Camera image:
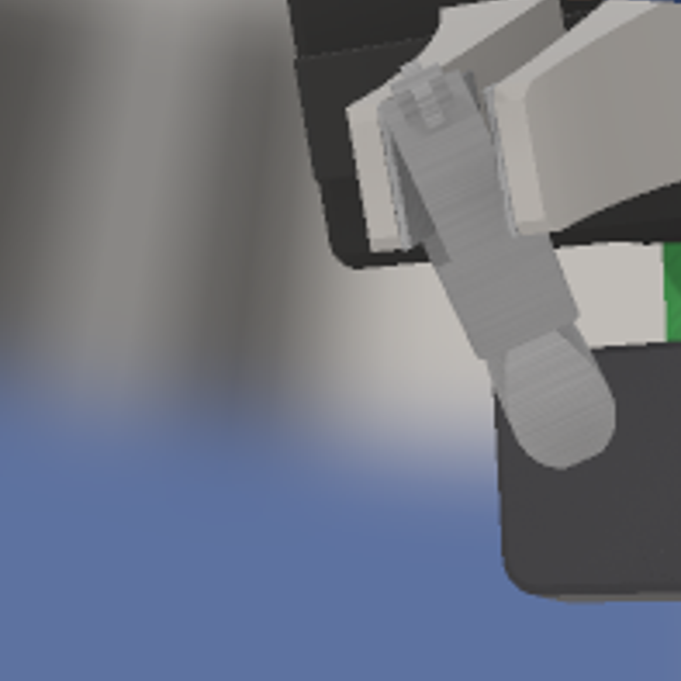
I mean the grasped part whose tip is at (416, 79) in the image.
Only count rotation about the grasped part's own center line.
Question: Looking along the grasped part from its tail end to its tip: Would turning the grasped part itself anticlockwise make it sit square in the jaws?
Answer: Yes
